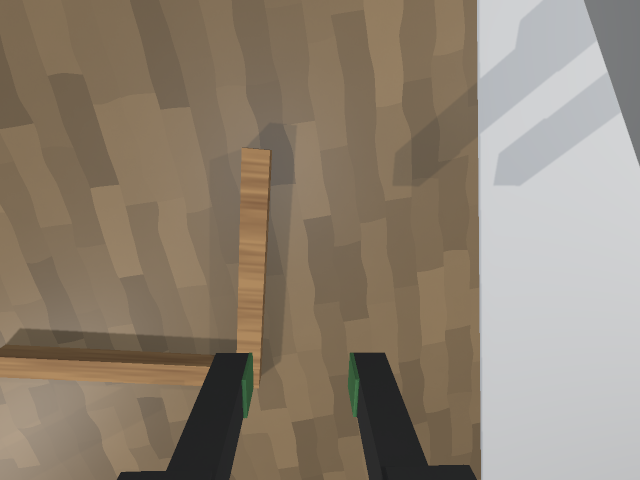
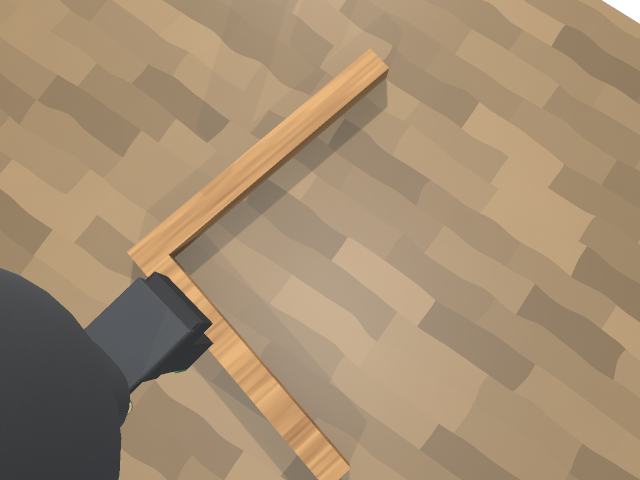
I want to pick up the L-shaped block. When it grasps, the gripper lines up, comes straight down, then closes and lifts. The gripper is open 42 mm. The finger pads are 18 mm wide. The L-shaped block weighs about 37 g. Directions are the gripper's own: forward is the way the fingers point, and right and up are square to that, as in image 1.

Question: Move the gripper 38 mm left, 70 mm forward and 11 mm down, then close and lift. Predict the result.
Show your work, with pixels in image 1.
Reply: Open fingertips: [209, 314] and [275, 314]
Their height above the table: 6 mm
Way in: clear.
The fingers overlap it by 6 mm from their tips.
Width at the pads: 16 mm
Once gripped, the pads press on it head-on.
Weight: about 37 g
Center of mass: [185, 322], 43 mm horizontally from the middle of where it's gripped
The pads can hold that.
Answer: It's held firmly, and lifts cleanly.

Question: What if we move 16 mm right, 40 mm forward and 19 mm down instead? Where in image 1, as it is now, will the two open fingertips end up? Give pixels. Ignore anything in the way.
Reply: [292, 351] and [364, 351]

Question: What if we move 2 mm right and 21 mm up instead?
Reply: [256, 328] and [355, 328]

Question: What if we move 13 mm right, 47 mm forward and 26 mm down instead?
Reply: [288, 354] and [357, 354]

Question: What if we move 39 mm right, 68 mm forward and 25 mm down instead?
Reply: [329, 334] and [391, 334]

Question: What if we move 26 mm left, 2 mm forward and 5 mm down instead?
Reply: [195, 378] and [290, 377]

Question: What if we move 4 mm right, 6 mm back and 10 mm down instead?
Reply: [261, 398] and [358, 397]

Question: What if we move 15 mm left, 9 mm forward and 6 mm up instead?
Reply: [223, 346] and [315, 346]

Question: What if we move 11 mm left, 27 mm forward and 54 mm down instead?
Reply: [243, 420] and [318, 419]
